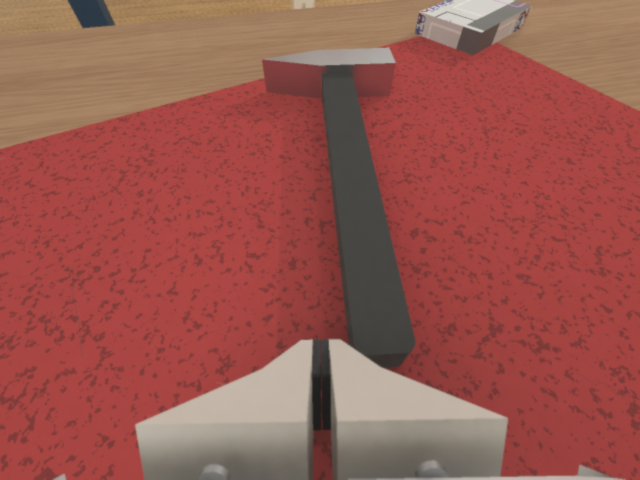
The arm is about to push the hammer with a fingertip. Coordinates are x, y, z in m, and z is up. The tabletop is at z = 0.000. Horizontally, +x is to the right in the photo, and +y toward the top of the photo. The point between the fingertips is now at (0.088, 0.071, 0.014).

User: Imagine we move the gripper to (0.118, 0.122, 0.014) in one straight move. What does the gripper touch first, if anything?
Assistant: The hammer

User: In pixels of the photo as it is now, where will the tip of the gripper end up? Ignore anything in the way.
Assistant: (392, 240)

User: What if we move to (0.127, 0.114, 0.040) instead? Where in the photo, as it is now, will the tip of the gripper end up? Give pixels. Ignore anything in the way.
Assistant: (435, 211)

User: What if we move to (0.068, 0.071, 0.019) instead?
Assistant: (256, 358)
